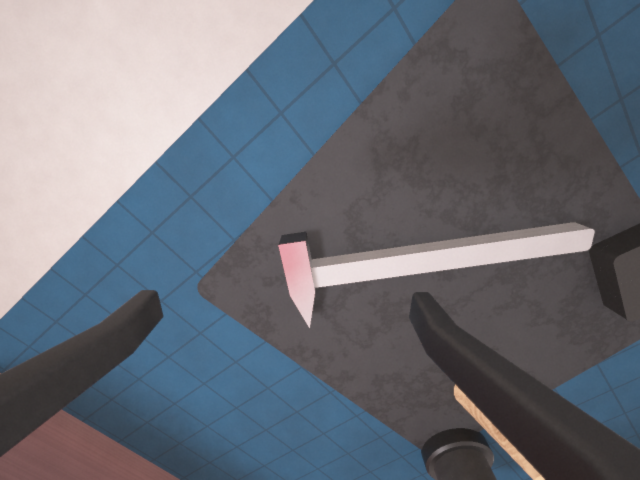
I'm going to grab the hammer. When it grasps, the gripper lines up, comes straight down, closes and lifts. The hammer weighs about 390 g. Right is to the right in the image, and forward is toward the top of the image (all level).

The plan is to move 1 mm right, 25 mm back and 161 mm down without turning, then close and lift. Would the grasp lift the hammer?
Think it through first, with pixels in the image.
Open fingertips: [261, 221] and [353, 222]
Their height above the table: 9 mm
Way in: clear.
Between the pads: nothing. They close 7 mm to the side of it.
Answer: No
